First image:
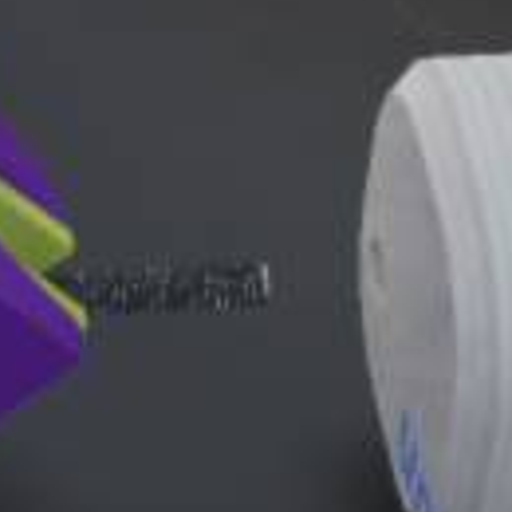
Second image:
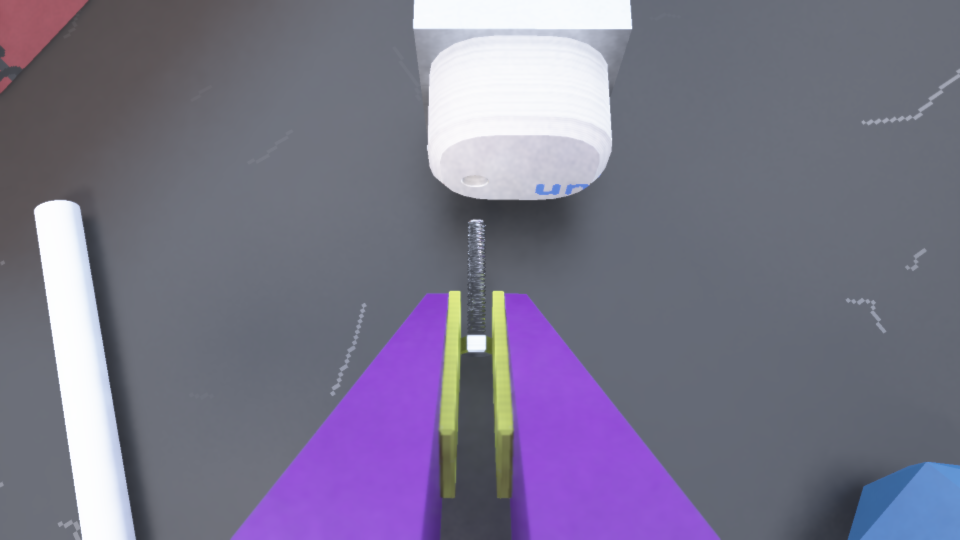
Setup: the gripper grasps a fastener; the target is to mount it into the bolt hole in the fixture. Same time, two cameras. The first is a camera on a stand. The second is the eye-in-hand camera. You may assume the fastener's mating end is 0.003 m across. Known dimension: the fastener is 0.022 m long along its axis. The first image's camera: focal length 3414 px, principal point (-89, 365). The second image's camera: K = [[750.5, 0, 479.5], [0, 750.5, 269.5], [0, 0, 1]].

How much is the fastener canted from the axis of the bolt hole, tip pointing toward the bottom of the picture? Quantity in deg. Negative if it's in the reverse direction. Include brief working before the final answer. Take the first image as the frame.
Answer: Tip at (265, 283)
10 mm back along its center line: (111, 293)
If it were straight, that would be at (111, 292)
The difference has a component of 0.7 px toward the bottom of the picture
At about 15.52 px/mm, that's 0.7 / 15.52 = 0.0 mm
Its tail end leans asin(0.0 / 10) = 0° that way
=> 0

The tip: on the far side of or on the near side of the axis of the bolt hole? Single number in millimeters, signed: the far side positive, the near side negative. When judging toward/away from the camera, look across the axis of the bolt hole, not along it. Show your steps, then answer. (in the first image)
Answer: The first image: tip at (265, 283), bolt hole at (377, 273)
The second image: tip at (476, 222), bolt hole at (475, 181)
Let g be the gap along the axis, d the offset away from the first image's camera, and s the offset downward in the first image
s ≈ 0.2 mm
In the first image it looks 7.2 mm out along the axis: 0.98 g + 0.2 d = 7.2
In the second image it looks 0.3 mm across the axis (right is positive): -0.68 d + 0.73 s = 0.3
Solving: g = 7.4 mm, d = -0.2 mm
=> -0.2
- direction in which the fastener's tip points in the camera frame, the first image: [1.00, -0.06, 0.06]
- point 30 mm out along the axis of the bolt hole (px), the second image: (474, 358)
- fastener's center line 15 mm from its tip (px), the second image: (476, 310)
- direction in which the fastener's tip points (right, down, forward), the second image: [0.00, -0.95, 0.31]
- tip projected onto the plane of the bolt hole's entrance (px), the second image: (476, 181)
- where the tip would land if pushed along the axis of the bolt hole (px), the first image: (378, 277)
